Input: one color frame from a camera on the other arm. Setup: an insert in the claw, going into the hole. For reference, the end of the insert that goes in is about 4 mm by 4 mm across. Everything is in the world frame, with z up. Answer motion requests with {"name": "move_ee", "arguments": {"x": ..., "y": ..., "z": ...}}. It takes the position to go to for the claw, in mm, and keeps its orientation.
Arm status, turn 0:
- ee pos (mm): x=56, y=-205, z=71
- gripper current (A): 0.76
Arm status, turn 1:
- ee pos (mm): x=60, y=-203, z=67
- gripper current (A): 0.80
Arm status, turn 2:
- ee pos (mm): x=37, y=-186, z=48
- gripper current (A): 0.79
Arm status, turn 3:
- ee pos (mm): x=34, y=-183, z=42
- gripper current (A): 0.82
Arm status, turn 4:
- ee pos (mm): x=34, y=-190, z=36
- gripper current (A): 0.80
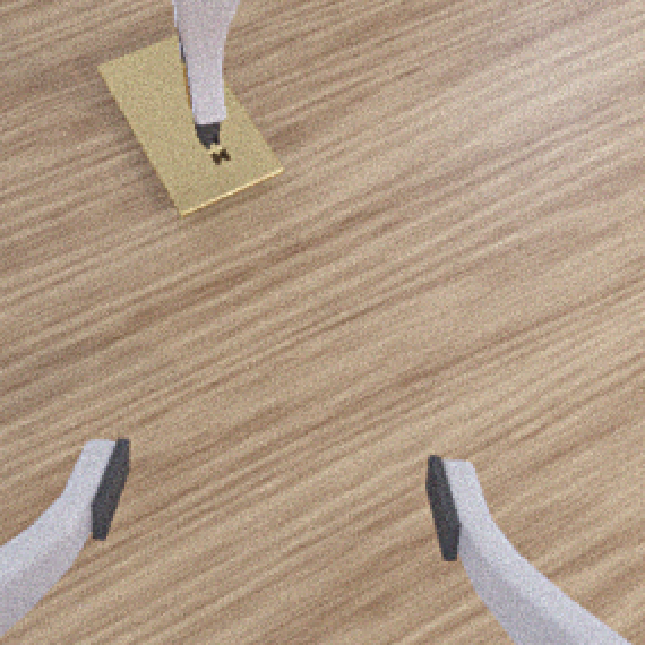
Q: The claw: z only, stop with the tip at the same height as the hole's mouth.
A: {"name": "move_ee", "arguments": {"x": 34, "y": -190, "z": 26}}

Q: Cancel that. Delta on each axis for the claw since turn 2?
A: x=-3, y=-4, z=-12
